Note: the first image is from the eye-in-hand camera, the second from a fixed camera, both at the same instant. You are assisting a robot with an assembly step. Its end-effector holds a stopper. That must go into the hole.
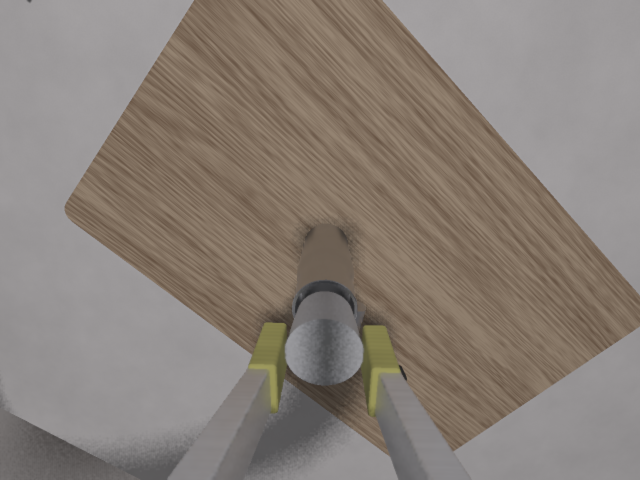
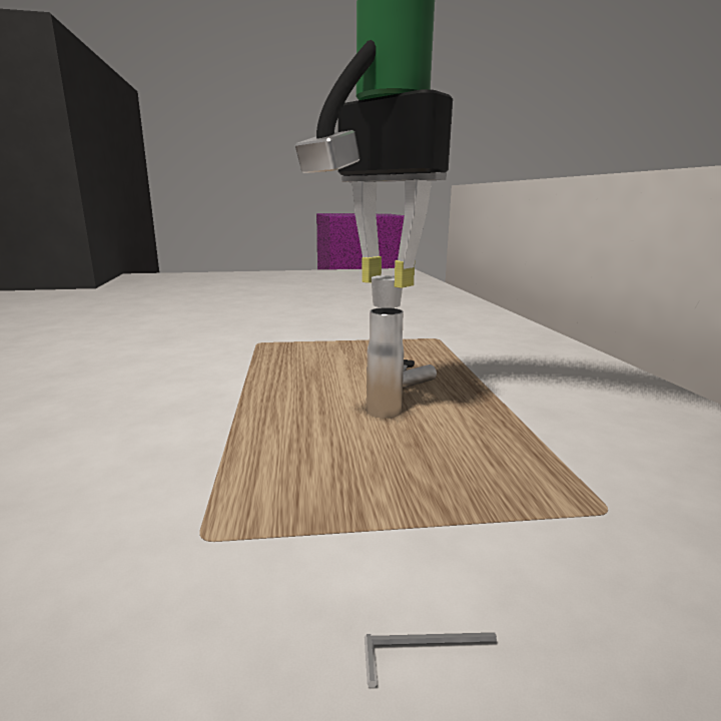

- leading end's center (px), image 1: (324, 316)
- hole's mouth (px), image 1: (324, 310)
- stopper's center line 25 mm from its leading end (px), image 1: (324, 349)
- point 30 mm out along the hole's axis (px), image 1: (323, 348)
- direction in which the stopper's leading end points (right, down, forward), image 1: [0.03, -0.29, 0.96]
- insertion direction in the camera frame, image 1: [0.03, -0.29, 0.96]
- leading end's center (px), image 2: (386, 305)
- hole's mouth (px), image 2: (386, 311)
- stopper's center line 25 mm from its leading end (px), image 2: (387, 280)
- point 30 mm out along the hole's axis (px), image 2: (387, 281)
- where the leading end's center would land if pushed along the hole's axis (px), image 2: (386, 311)
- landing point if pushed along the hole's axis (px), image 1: (324, 309)
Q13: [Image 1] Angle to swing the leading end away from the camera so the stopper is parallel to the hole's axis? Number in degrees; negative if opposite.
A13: 0
